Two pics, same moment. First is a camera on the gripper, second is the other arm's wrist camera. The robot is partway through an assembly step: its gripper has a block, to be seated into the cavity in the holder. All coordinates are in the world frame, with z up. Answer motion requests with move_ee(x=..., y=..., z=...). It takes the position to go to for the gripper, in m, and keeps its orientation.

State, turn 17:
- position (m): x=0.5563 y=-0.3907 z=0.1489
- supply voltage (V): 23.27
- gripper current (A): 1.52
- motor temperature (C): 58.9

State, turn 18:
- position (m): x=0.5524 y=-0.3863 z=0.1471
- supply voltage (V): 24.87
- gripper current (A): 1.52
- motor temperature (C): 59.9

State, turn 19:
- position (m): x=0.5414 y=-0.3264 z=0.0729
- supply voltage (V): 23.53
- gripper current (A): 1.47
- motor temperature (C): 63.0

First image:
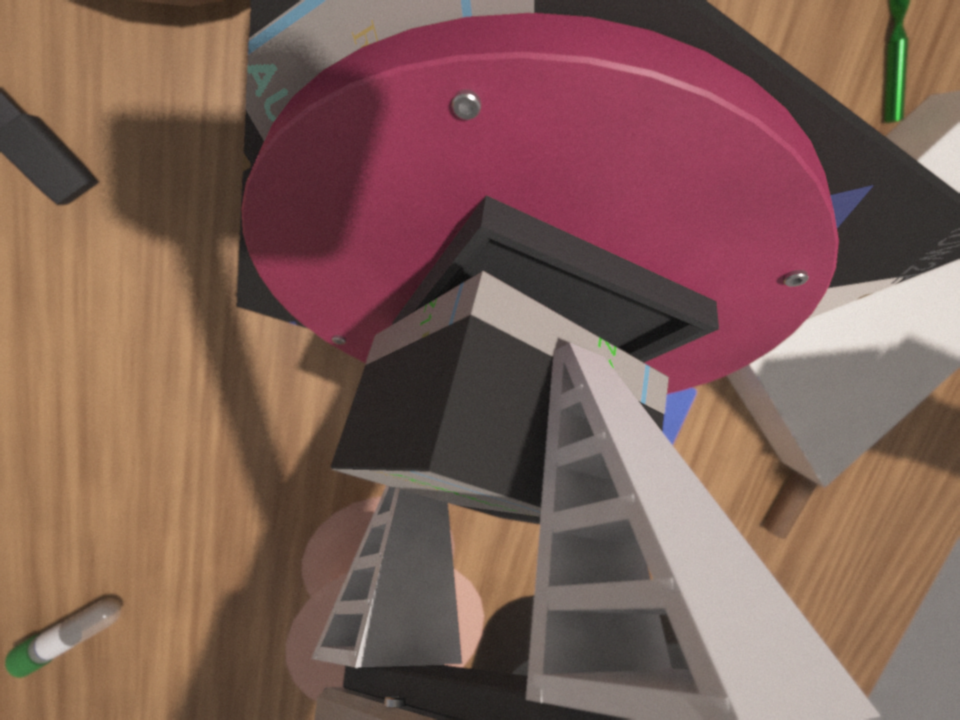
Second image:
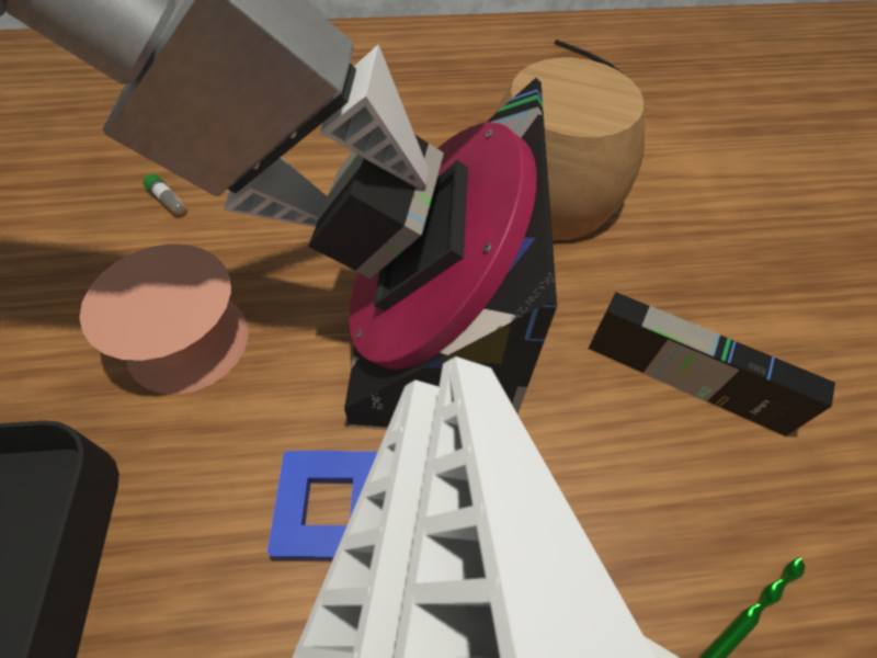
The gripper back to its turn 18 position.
move_ee(x=0.5524, y=-0.3863, z=0.1471)
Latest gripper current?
1.47 A
